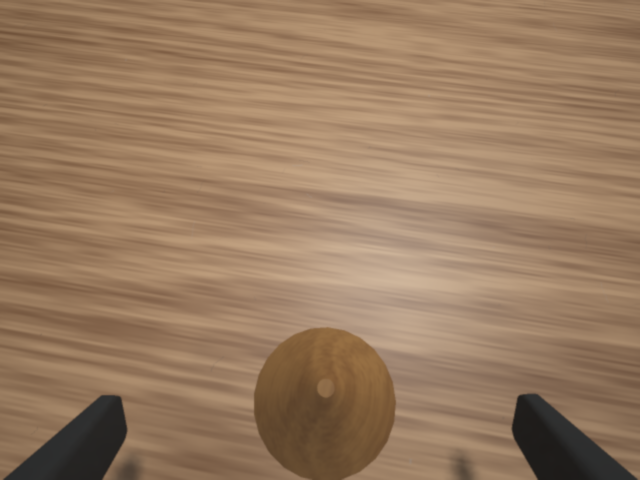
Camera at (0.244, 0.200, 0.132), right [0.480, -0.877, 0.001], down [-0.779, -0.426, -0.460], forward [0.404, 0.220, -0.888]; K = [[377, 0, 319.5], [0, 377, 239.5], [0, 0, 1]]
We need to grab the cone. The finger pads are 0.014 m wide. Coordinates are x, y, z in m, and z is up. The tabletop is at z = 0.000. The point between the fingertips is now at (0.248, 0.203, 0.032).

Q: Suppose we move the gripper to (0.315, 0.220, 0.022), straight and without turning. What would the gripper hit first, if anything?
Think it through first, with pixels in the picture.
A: Path of the gripper's tip: (319, 413) to (367, 203)
Height above the table: 0.032 m to 0.022 m
Nothing is in the way.
Answer: Nothing
